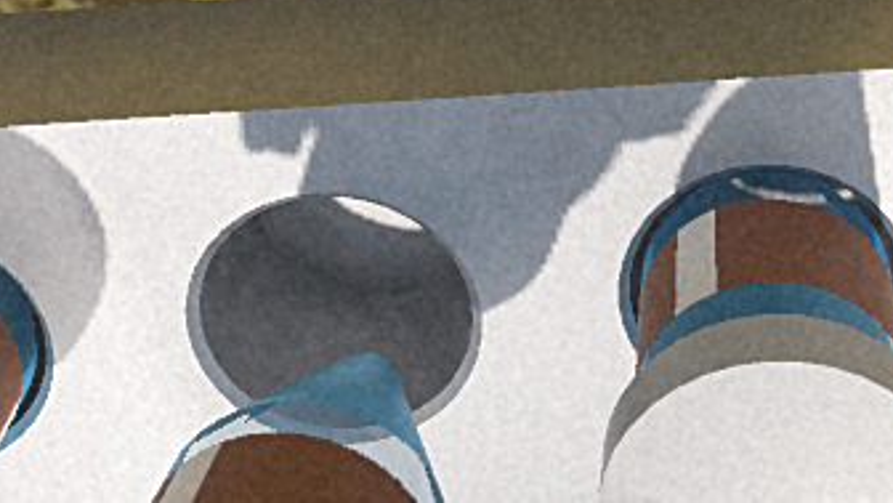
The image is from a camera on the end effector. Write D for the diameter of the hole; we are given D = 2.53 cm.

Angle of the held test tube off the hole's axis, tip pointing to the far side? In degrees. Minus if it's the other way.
+3.6

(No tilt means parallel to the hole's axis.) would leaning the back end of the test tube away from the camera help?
yes

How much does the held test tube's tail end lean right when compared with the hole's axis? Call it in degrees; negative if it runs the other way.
-4.3

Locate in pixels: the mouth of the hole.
[334, 321]

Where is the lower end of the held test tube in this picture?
[366, 381]

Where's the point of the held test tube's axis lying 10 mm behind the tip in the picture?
[338, 448]

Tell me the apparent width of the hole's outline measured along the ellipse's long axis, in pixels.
276

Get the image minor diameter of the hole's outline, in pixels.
229

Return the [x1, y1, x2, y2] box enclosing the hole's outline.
[196, 203, 471, 435]

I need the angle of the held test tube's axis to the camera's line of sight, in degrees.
34.9

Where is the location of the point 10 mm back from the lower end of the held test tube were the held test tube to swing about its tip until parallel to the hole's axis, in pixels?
[345, 457]

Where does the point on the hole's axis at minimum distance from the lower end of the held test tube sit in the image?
[319, 369]

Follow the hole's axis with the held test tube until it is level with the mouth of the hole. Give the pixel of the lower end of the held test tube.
[379, 333]
